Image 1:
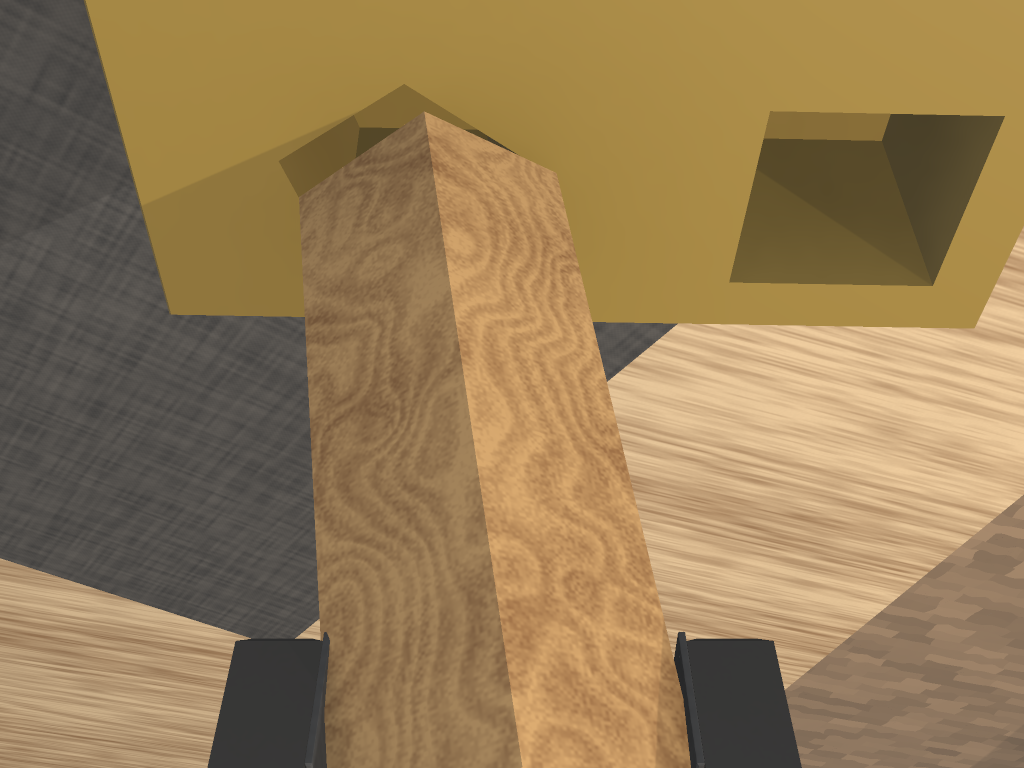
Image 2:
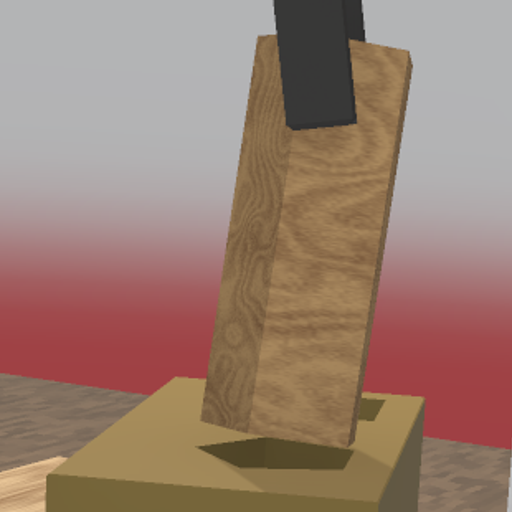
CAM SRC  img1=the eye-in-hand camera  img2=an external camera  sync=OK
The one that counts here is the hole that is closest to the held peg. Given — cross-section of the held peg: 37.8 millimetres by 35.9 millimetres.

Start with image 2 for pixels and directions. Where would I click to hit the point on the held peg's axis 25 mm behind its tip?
(299,328)
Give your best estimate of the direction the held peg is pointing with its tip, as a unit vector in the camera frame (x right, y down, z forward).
[-0.15, 0.99, 0.07]
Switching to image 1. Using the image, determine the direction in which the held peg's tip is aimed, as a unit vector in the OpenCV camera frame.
[-0.14, -0.80, 0.59]
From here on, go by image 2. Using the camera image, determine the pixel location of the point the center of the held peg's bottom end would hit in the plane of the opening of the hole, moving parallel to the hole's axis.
(282,451)
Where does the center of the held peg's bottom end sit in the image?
(283,434)
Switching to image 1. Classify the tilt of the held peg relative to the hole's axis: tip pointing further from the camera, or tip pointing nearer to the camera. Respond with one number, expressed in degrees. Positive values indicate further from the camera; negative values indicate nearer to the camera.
-4
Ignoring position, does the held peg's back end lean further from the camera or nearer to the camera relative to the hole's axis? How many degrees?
Further, 4°
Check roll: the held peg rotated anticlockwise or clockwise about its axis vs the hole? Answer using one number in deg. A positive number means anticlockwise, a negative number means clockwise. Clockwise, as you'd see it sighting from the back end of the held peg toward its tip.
+2
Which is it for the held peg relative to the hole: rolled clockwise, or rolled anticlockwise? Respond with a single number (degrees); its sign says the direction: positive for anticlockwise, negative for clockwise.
+2
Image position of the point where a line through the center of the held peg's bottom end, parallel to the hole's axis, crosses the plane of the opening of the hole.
(431,197)
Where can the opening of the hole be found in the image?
(409,196)
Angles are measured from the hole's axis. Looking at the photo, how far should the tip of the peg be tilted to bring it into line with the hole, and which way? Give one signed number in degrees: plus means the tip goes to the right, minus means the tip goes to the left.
8°
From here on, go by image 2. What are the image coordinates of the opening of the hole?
(279,454)
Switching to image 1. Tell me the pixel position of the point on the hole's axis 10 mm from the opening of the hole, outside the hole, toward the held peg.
(405,240)
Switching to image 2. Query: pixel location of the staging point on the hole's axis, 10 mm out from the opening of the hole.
(282,411)
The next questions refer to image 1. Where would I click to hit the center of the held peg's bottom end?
(430,214)
